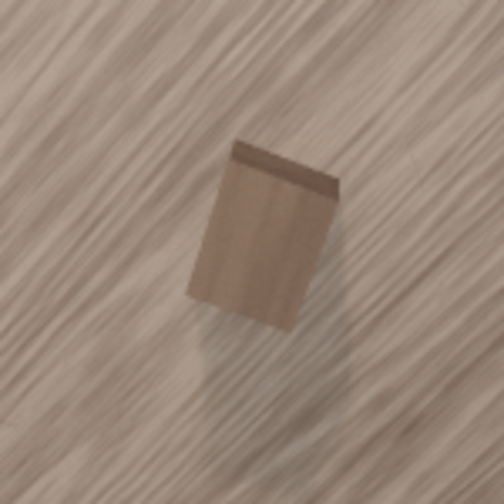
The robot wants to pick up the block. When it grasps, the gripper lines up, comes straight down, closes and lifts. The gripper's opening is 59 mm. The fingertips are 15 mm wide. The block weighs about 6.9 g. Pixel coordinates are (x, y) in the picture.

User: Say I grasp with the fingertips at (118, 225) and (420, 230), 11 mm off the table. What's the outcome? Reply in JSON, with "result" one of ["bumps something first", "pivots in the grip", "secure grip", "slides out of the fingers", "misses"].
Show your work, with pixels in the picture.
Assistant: Way in: clear.
The fingers overlap it by 8 mm from their tips.
Width at the pads: 27 mm
Once gripped, the pads press on it head-on.
Weight: about 6.9 g
Center of mass: (263, 236), 2 mm horizontally from the middle of where it's gripped
The pads can hold that.
Answer: {"result": "secure grip"}
